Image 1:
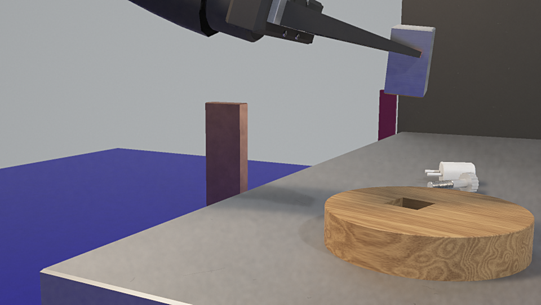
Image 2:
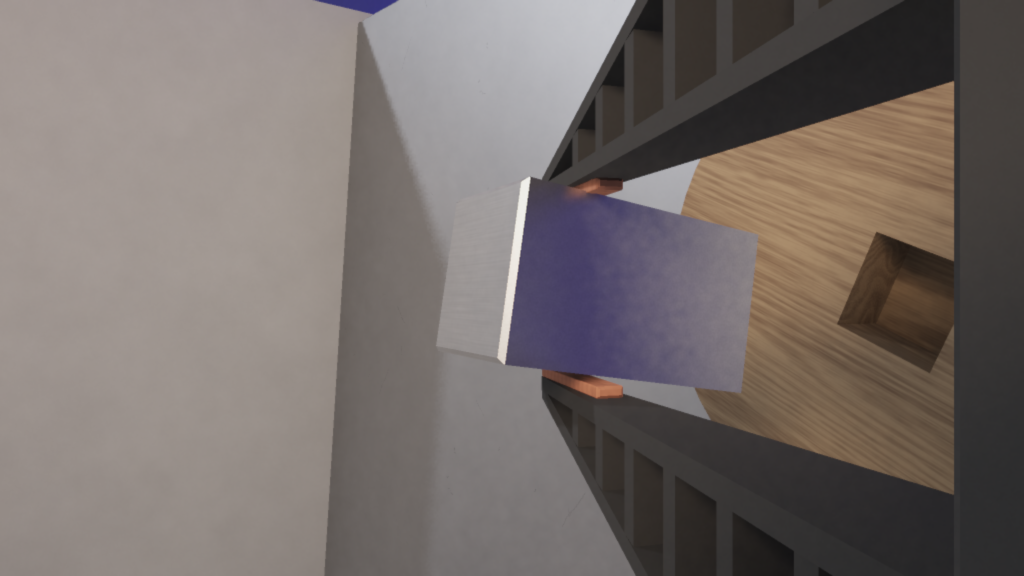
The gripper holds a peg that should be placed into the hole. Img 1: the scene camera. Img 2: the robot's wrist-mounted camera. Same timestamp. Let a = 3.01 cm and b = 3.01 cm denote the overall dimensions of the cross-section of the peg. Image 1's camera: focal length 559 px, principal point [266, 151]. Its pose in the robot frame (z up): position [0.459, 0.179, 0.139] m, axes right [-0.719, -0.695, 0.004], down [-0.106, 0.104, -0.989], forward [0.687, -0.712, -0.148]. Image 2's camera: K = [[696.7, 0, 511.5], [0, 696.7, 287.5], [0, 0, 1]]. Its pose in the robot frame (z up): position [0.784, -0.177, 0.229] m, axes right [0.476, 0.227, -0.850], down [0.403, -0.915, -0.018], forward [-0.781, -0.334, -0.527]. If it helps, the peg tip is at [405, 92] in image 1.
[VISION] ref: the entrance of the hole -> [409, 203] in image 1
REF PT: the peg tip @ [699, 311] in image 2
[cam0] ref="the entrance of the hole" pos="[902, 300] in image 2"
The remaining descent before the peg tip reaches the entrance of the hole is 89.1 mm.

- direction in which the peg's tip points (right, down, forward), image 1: [-0.05, 0.95, 0.31]
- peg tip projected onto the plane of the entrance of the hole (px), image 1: [401, 201]
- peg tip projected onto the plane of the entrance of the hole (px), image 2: [928, 311]
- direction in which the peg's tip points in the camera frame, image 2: [0.89, 0.15, 0.43]
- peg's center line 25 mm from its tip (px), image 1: [409, 61]
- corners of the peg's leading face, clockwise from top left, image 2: [664, 249], [757, 240], [741, 387], [649, 372]

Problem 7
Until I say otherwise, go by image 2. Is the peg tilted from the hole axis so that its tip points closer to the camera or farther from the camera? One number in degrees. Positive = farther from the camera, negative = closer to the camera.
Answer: -6

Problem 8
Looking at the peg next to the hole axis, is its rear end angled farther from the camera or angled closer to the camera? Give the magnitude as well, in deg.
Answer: 6 degrees farther
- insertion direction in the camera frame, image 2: [0.85, 0.02, 0.53]

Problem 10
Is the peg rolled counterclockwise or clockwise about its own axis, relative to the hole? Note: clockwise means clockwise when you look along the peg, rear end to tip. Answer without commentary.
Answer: counterclockwise

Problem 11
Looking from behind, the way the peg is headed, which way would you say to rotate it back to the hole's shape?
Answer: Clockwise.
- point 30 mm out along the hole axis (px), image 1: [411, 166]
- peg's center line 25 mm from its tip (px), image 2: [599, 293]
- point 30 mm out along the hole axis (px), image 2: [838, 298]

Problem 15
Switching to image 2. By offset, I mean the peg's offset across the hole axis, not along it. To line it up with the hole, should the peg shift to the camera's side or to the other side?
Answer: the other side

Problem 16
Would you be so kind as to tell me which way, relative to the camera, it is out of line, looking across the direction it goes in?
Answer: Toward the camera
